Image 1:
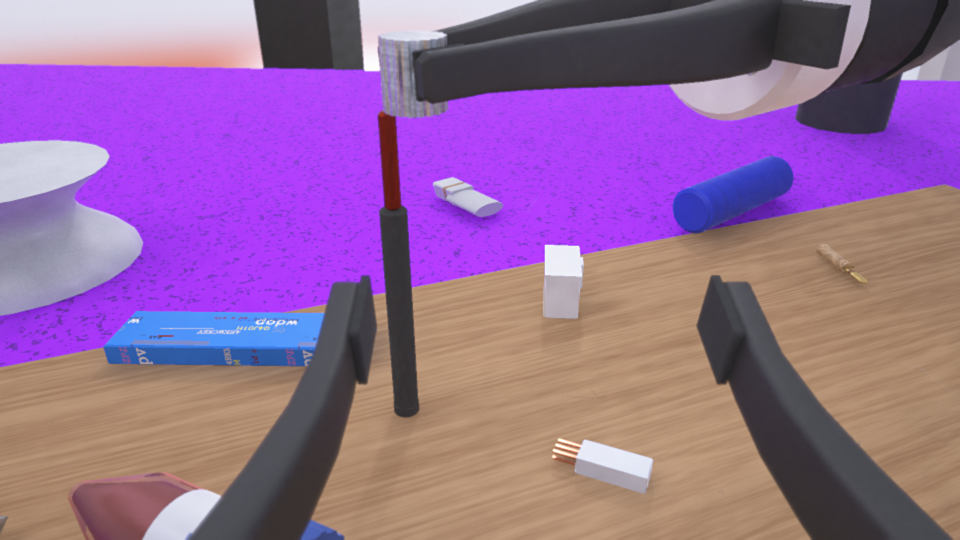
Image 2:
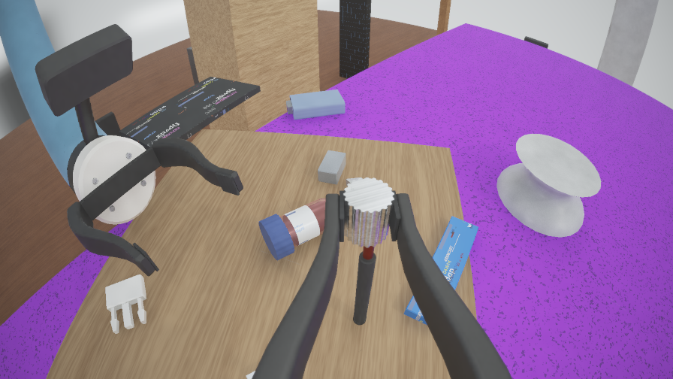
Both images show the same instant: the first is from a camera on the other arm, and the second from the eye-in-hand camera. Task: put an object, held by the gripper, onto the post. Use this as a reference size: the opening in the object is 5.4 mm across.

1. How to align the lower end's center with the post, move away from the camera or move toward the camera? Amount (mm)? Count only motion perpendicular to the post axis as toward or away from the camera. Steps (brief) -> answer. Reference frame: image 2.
Image 2: lower end at (365, 229), post at (372, 216)
Image 1: lower end at (415, 109), post at (386, 110)
Let g be the gap along the axis, d the offset away from image 2's camera, and s the offset to the right in image 2
s ≈ -2.1 mm
In image 2 it looks -5.6 mm out along the axis: 0.68 g + 0.73 d + 0.01 s = -5.6
In image 1 it looks 0.1 mm out along the axis: 0.97 g - 0.06 d + 0.24 s = 0.1
Solving: g = 0.1 mm, d = -7.8 mm
=> Away, 7.8 mm
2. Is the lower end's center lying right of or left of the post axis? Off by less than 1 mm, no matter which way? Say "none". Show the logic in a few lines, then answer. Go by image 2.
Lower end at (365, 229), post at (372, 216)
Gap along the axis ≈ 0.2 mm
Pushed straight on, it lands at (365, 229)
Its miss has a component of 5.3 px left
Scale that way ≈ 2.5 px/mm
Offset = 5.3 / 2.5 = 2.1 mm
=> Left
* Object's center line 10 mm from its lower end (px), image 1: (414, 71)
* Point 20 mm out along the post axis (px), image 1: (381, 33)
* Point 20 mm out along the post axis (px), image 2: (376, 178)
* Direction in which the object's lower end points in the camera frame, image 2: [0.00, 0.74, 0.67]
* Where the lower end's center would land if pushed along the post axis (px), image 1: (415, 109)
